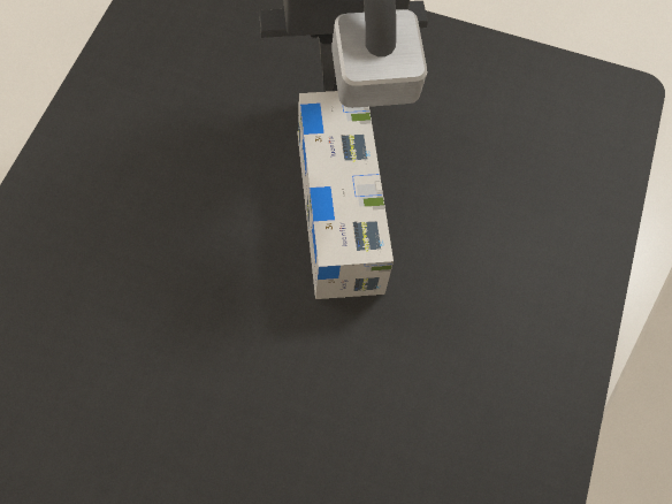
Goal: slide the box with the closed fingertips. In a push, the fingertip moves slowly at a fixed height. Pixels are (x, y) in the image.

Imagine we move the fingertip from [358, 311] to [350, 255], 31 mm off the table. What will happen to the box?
It slides along with almost no turn.

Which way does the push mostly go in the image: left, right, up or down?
up
